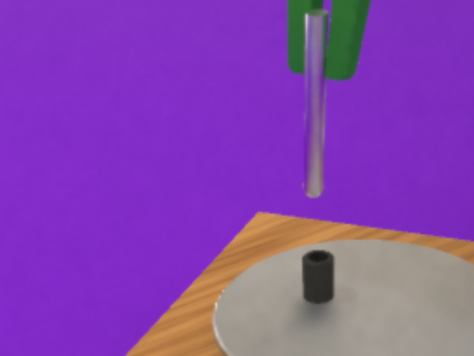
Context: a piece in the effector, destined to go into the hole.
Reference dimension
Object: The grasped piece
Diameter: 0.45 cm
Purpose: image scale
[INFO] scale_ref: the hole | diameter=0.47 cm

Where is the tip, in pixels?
(313, 196)
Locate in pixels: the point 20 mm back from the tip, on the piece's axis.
(314, 112)
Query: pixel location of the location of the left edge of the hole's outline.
(307, 257)
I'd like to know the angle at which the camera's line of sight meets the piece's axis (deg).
62.2°
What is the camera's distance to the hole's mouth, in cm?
21.0 cm
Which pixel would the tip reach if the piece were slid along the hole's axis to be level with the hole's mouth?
(313, 238)
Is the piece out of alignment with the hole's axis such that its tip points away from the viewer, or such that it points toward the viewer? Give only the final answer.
Away
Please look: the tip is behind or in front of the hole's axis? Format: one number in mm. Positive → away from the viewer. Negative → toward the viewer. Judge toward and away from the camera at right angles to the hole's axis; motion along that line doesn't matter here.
8.7
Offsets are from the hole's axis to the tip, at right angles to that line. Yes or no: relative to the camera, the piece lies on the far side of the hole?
Yes
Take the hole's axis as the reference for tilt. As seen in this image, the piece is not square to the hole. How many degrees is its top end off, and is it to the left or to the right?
1.7 degrees, to the right
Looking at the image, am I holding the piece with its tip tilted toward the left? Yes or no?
Yes
